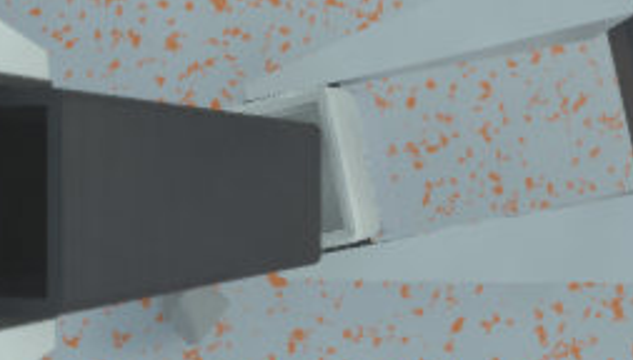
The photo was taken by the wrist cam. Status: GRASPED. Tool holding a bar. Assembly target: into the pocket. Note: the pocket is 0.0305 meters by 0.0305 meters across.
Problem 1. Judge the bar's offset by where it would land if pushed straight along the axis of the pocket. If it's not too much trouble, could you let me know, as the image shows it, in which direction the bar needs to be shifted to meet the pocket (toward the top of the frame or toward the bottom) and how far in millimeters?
Toward the top of the frame, 3.1 mm
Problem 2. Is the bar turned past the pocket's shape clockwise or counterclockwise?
clockwise
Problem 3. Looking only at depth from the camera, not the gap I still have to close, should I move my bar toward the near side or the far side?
Toward the far side.
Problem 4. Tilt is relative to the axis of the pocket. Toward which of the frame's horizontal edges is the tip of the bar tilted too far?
Toward the bottom edge
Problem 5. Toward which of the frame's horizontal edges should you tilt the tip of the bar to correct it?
Toward the top edge
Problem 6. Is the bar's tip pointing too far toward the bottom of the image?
Yes
